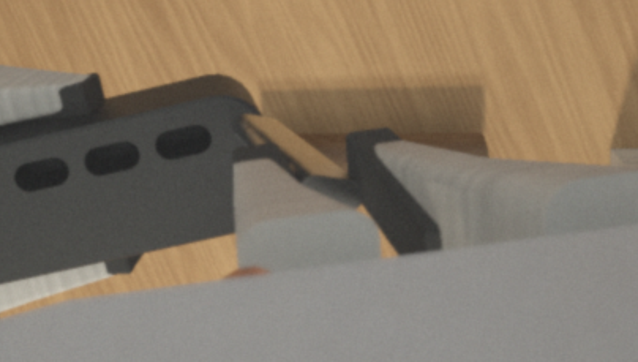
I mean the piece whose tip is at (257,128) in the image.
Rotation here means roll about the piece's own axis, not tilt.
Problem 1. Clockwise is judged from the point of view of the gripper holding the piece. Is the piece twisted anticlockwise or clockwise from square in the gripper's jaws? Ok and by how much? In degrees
19 degrees clockwise
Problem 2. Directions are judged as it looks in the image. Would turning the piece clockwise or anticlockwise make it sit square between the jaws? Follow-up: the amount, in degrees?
19 degrees anticlockwise
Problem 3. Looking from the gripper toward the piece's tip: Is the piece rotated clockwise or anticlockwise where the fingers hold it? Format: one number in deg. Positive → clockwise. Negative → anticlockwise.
19
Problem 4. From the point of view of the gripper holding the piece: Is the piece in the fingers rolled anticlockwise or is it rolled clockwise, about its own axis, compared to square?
clockwise
